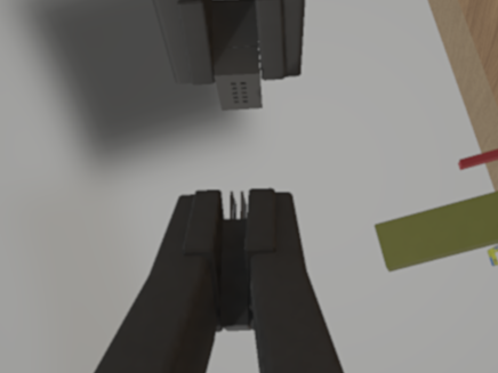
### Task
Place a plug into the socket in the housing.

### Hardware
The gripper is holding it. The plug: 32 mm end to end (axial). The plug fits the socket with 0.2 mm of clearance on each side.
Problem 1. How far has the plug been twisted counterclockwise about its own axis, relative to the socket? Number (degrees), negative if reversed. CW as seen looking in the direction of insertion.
1

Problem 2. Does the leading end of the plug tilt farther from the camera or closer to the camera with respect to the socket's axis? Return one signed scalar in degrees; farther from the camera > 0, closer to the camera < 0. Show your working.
If it were straight, the plug would be seen about 72° from end-on
It's seen about 72° from end-on
Its rear end leans 72 - 72 = 0°
Answer: 0

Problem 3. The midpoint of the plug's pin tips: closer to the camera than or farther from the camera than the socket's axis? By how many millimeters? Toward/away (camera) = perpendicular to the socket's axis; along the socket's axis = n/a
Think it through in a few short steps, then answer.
Leading end at (238, 198), socket at (240, 93)
Gap along the axis ≈ 30.3 mm
Pushed straight in, it lands at (233, 92)
Its miss has a component of 1.1 px closer to the camera
Scale that way ≈ 1.8 px/mm
Offset = 1.1 / 1.8 = 0.6 mm
Answer: Closer, 0.6 mm

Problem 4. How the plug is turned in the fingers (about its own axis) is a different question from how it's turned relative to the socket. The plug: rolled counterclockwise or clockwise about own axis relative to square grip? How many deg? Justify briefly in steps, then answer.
Across its leading end, its midline runs from (232, 198) to (245, 197)
Square in the fingers, that would run from (232, 198) to (245, 197)
So it's rolled about 0°
Answer: 0°

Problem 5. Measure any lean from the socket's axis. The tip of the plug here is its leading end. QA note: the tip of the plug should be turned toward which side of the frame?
Left

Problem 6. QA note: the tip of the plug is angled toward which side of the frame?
Right
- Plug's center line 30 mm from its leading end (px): (236, 320)
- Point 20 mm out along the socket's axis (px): (243, 161)
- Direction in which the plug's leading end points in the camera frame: [-0.03, -0.94, 0.35]
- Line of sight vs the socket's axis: 61°
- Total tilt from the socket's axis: 3°
